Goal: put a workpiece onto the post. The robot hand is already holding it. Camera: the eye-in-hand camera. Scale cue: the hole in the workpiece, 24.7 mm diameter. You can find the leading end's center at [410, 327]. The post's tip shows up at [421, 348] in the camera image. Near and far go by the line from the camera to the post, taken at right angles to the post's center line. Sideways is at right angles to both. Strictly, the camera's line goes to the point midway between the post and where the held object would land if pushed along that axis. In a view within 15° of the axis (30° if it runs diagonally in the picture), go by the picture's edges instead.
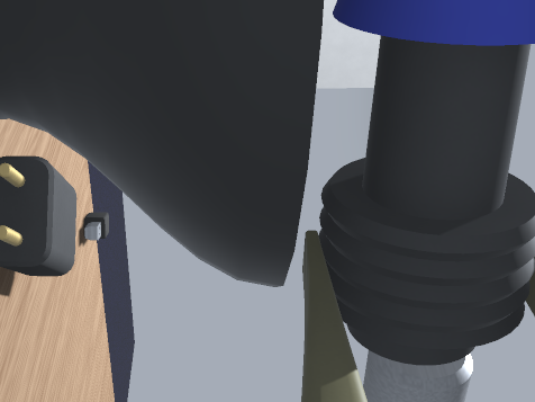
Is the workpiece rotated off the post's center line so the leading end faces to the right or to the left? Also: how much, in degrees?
Right, 2°
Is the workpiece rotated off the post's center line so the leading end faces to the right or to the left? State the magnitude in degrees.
Right, 2°
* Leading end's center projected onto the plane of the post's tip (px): [406, 350]
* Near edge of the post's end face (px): [416, 375]
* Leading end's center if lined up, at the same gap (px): [426, 325]
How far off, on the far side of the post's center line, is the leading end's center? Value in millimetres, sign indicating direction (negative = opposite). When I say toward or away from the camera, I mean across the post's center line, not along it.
-1.8
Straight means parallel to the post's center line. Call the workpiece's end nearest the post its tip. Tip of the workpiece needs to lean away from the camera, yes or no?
Yes
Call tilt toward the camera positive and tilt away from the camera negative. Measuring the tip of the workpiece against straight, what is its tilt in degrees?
+4°
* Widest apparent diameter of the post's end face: 88 px
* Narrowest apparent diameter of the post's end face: 53 px
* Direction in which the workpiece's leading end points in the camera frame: [0.02, 0.88, 0.47]
